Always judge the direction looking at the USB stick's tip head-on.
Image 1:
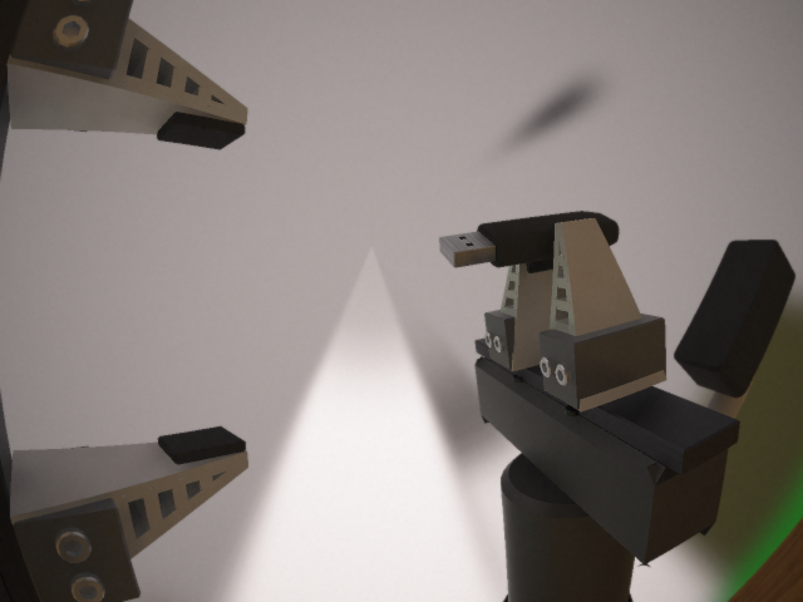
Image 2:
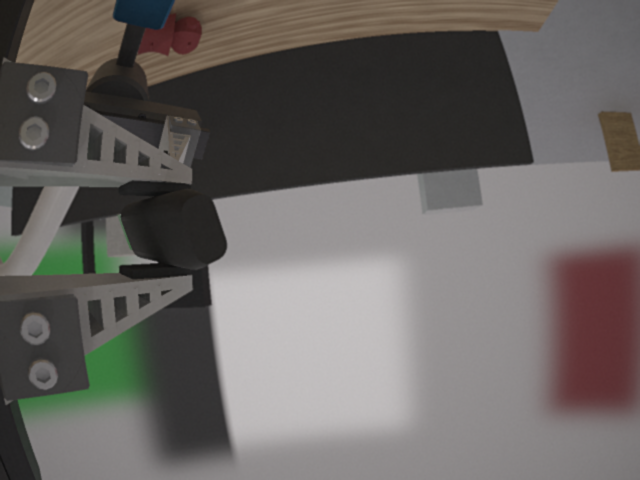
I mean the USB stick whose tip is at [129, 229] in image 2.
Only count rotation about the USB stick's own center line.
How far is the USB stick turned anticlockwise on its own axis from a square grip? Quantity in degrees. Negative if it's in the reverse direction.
-21.7
